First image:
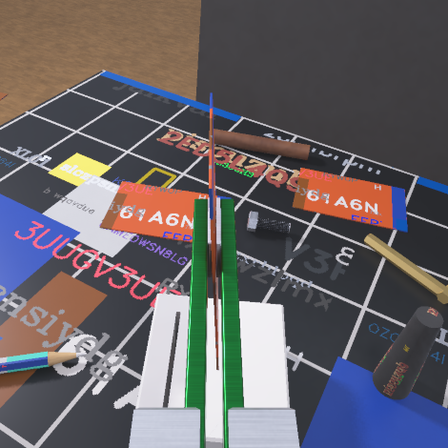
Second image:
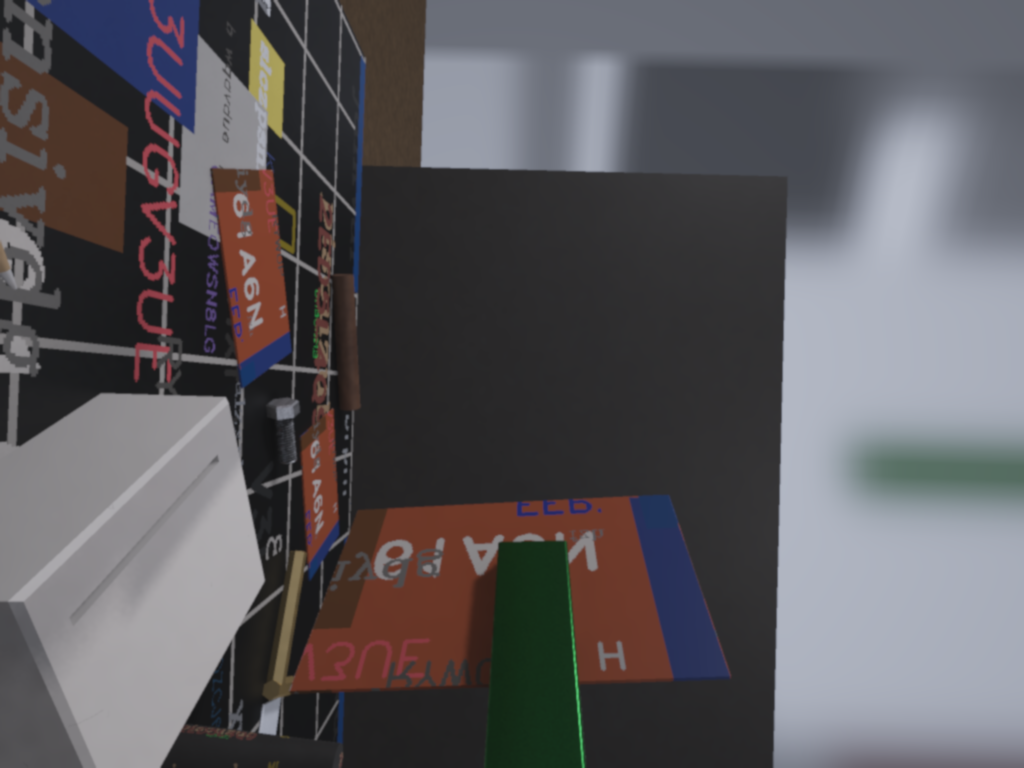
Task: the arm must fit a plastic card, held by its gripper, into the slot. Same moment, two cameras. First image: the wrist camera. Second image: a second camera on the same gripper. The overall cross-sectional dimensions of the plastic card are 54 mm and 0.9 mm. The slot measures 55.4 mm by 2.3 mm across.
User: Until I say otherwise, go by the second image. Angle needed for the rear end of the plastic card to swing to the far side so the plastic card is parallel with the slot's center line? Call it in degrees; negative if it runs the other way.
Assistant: 3.9
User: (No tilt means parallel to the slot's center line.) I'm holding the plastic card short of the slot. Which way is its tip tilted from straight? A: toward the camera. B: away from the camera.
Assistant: B
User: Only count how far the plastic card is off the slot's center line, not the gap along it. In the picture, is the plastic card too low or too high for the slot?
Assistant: It's too low in the picture.
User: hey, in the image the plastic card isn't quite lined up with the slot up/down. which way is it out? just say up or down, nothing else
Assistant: down
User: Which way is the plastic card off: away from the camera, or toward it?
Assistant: away
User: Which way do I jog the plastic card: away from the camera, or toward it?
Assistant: toward
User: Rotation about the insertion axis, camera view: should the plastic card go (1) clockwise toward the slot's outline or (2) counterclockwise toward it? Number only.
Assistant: 1
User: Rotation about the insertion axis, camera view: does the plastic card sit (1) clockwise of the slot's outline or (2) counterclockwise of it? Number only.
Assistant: 2
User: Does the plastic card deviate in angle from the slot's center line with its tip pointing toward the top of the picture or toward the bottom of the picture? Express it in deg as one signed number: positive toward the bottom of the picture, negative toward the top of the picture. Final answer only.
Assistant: 4.3
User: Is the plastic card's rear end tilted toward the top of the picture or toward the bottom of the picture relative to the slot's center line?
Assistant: Up
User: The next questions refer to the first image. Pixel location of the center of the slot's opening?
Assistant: x=171, y=359
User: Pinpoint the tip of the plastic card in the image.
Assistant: x=217, y=312
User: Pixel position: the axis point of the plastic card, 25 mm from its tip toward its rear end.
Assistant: x=215, y=271
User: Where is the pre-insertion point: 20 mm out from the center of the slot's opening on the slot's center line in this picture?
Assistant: x=172, y=334
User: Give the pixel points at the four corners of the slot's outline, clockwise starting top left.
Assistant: x=176, y=311, x=180, y=312, x=166, y=417, x=161, y=417
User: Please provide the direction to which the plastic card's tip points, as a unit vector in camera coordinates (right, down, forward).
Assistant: [0.03, 0.76, 0.65]
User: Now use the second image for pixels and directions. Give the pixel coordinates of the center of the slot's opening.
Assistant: x=158, y=524
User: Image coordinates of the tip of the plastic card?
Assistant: x=329, y=586
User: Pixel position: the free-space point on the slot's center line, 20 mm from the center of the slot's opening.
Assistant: x=247, y=527
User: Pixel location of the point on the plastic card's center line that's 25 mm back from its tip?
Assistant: x=432, y=581
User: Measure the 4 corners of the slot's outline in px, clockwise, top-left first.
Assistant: x=217, y=454, x=218, y=461, x=73, y=626, x=69, y=616
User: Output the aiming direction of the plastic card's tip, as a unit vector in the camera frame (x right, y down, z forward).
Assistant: [-1.00, 0.06, 0.05]
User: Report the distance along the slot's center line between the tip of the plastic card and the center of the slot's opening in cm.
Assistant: 3.58 cm
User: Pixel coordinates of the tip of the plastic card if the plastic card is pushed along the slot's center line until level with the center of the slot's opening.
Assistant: x=180, y=581
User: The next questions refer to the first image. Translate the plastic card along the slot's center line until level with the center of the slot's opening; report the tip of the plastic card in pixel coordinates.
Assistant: x=211, y=360
